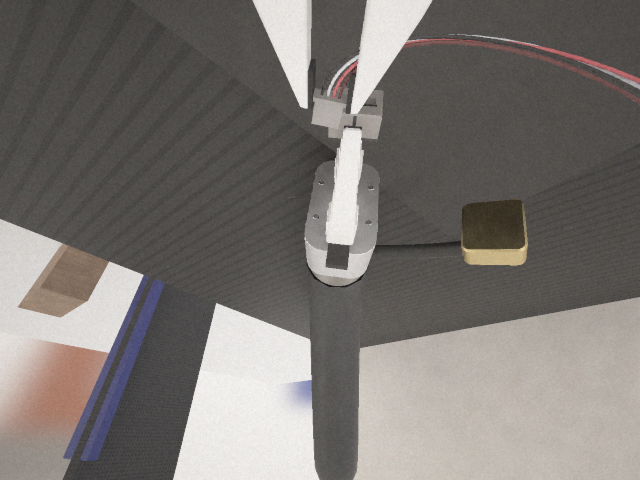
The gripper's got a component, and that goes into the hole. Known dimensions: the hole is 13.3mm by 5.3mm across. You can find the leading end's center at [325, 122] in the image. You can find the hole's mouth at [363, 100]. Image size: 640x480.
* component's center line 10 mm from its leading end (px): [328, 105]
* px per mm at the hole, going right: 1.9
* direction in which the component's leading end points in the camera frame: [-0.13, 0.35, 0.93]
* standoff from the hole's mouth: 2.0 mm
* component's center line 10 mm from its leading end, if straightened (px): [325, 104]
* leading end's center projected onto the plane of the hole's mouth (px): [325, 126]
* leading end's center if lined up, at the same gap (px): [363, 96]
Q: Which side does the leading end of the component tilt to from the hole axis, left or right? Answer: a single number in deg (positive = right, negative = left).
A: -9
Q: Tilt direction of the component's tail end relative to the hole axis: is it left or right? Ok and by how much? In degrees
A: 9 deg right
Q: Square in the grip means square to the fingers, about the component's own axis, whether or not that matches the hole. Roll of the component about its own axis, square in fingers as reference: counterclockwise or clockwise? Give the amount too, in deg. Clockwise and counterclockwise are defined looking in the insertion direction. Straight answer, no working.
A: 0 deg
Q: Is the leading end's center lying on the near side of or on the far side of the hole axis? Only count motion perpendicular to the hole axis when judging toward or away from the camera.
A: near side
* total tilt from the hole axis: 10 deg
